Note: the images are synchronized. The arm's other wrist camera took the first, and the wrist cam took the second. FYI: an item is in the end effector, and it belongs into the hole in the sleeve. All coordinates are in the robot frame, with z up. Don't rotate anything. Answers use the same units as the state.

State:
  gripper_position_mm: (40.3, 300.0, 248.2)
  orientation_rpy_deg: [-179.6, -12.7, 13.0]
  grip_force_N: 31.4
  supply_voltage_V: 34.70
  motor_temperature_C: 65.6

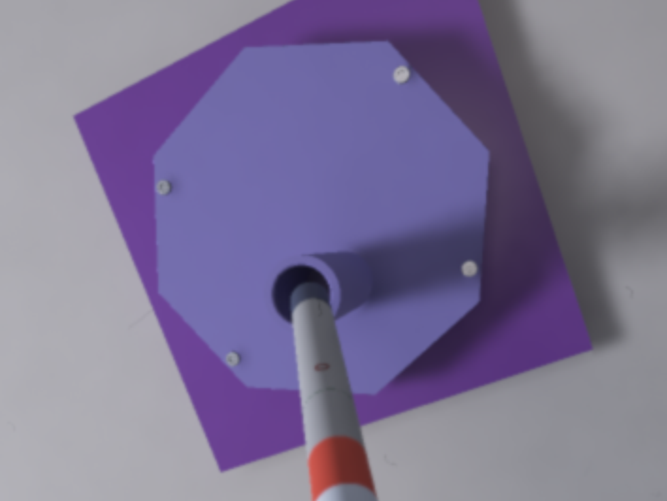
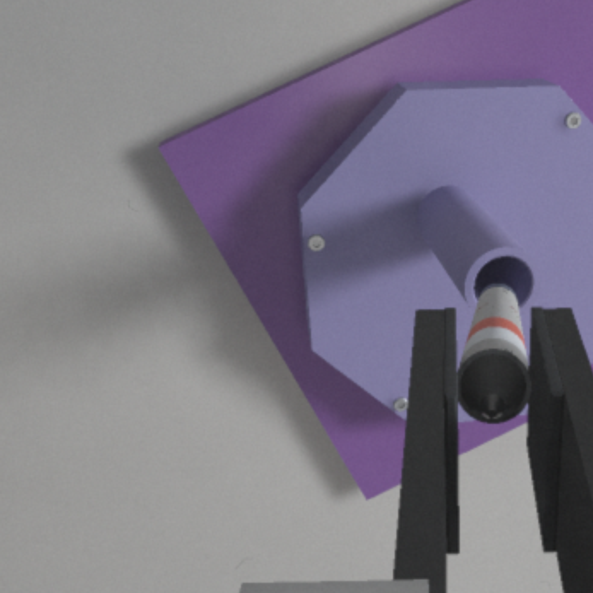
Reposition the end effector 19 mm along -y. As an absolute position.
(40.3, 281.0, 248.2)
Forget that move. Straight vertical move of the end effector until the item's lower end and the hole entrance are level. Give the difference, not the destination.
(0.0, 0.0, -12.1)
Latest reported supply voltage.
34.70 V
